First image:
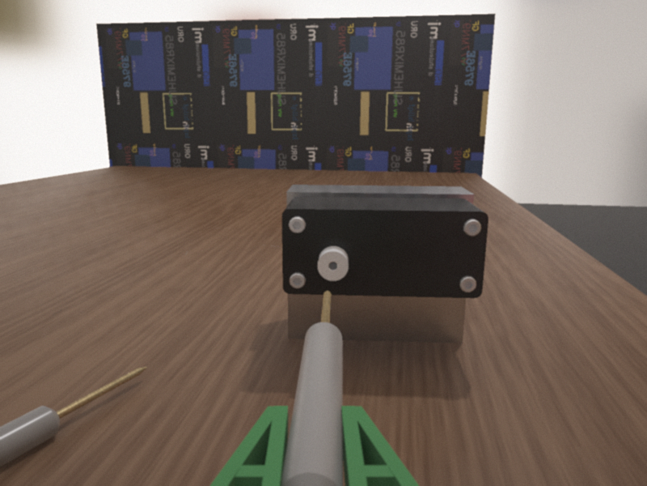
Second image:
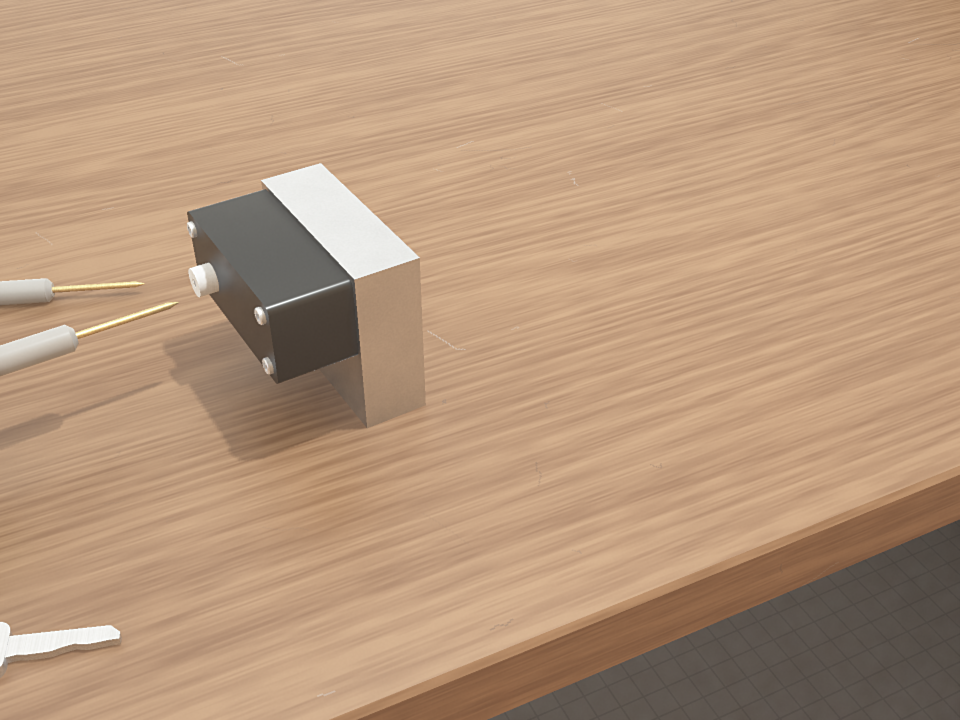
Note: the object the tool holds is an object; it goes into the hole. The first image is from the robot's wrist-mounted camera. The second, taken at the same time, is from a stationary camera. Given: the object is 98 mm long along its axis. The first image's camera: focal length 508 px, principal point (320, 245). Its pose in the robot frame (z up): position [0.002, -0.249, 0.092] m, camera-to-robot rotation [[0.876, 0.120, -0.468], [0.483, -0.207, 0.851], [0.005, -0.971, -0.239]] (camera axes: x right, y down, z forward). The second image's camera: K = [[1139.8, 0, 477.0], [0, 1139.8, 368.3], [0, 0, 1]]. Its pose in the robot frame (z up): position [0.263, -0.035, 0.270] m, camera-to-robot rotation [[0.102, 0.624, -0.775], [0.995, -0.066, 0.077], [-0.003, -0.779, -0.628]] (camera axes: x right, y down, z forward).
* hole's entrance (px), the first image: (332, 266)
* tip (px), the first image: (327, 291)
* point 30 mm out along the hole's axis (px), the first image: (329, 295)
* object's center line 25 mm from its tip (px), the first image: (325, 319)
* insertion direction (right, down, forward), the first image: [0.05, -0.24, 0.97]
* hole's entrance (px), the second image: (194, 283)
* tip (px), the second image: (178, 302)
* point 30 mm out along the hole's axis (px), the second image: (109, 309)
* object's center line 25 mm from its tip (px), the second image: (109, 325)
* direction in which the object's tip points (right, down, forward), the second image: [0.84, -0.34, 0.42]
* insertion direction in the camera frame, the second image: [0.85, -0.33, 0.41]
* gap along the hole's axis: 6 mm
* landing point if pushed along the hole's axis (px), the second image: (195, 296)
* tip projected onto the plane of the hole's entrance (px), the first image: (328, 285)
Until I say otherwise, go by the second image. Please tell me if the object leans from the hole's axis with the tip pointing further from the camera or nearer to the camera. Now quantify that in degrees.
0.6° further
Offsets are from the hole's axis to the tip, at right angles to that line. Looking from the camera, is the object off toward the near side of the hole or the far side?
Far side
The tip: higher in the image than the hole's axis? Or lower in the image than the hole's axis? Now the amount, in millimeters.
5 mm lower
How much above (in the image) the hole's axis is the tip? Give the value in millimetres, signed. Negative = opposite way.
-5
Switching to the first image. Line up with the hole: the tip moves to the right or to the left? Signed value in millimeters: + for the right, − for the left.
1
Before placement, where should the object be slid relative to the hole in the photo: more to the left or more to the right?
It should be slid more to the right.
